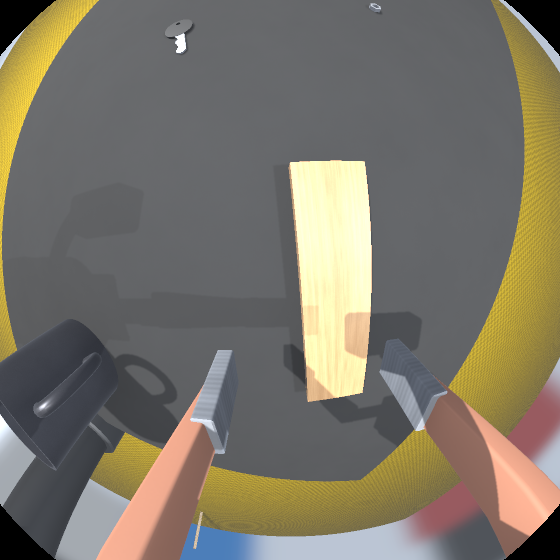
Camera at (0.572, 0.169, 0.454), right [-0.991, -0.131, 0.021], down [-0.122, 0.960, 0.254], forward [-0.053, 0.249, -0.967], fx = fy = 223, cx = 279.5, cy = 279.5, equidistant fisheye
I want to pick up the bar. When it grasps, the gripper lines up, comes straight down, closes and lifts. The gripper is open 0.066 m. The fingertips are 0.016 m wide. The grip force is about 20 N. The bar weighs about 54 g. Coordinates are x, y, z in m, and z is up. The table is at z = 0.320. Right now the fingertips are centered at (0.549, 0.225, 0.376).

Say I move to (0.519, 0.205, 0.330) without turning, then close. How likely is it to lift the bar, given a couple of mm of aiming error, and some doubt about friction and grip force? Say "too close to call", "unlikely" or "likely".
too close to call

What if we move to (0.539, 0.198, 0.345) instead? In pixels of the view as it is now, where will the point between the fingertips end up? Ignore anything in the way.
(331, 288)

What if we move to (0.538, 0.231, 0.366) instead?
(327, 363)

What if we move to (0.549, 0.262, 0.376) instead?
(297, 419)
